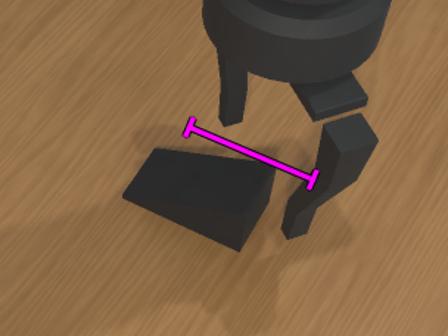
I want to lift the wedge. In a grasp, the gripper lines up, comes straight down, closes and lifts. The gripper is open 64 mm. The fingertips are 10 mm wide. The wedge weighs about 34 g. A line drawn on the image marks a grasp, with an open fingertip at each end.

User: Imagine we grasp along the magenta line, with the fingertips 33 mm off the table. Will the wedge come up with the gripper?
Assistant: No.
